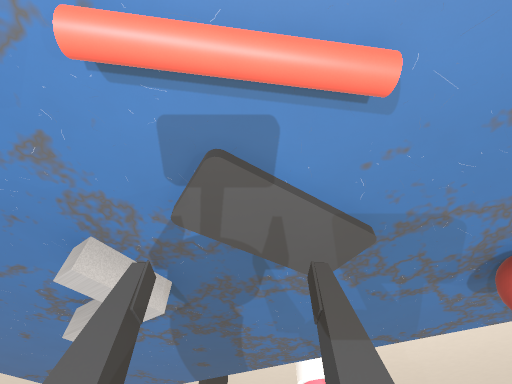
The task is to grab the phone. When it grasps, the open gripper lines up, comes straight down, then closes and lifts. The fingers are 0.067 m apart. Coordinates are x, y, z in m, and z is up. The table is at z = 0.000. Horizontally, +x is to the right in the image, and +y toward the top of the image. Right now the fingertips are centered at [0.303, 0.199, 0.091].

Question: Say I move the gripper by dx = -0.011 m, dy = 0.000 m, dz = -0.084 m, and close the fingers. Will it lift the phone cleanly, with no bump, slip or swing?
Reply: No

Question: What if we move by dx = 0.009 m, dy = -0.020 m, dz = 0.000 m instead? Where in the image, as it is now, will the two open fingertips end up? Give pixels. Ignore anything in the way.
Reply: [182, 292] and [322, 292]

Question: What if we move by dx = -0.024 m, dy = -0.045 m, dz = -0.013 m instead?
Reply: [138, 293] and [254, 293]

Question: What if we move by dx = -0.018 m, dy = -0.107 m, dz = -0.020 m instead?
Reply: [173, 326] and [263, 326]

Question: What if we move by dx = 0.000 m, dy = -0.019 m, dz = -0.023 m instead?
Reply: [174, 251] and [298, 251]

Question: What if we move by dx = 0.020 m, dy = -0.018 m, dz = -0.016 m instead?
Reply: [210, 260] and [338, 261]

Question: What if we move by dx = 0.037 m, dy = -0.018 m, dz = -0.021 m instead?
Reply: [242, 253] and [367, 254]

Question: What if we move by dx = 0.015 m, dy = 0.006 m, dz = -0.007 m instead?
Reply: [188, 247] and [341, 247]

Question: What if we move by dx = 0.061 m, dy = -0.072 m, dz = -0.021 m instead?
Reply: [281, 303] and [382, 303]
